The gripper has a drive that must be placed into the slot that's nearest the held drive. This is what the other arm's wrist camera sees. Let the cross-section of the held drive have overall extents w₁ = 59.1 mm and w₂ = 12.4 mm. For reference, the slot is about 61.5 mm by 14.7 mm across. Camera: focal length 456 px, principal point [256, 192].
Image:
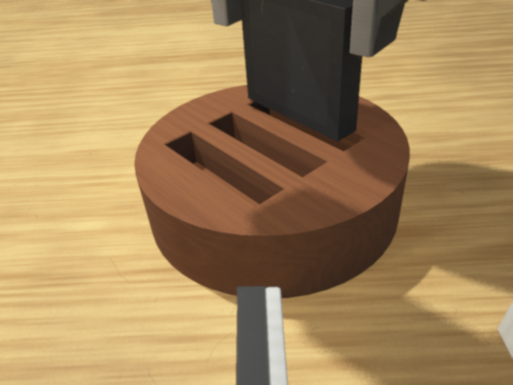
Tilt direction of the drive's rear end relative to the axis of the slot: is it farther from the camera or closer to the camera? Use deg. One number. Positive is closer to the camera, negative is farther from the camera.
0.0
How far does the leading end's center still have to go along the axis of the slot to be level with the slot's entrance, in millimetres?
1.1 mm
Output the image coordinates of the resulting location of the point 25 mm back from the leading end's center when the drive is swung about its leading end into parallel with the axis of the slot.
[297, 63]
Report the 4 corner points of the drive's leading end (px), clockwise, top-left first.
[247, 98], [266, 90], [356, 131], [337, 142]
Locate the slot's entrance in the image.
[302, 119]
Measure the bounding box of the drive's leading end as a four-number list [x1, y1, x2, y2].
[247, 90, 356, 142]
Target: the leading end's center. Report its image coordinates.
[298, 113]
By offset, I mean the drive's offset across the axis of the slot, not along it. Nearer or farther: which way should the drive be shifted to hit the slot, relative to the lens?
Nearer
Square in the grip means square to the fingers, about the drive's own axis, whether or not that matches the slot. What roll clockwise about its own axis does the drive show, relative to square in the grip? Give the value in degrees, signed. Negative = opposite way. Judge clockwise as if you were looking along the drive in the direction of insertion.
10.6
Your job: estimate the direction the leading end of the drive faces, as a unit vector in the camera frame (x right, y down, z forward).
[0.06, 0.78, 0.63]
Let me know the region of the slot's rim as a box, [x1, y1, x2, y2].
[247, 93, 365, 150]
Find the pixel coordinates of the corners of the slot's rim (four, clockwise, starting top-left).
[247, 104], [269, 93], [365, 136], [343, 150]
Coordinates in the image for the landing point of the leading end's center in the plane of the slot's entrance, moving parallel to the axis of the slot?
[298, 115]
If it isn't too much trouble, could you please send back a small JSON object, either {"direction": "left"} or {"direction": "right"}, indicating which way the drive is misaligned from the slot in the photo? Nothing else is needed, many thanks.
{"direction": "left"}
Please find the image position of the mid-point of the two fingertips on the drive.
[298, 30]
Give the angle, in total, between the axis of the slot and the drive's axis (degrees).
0.0
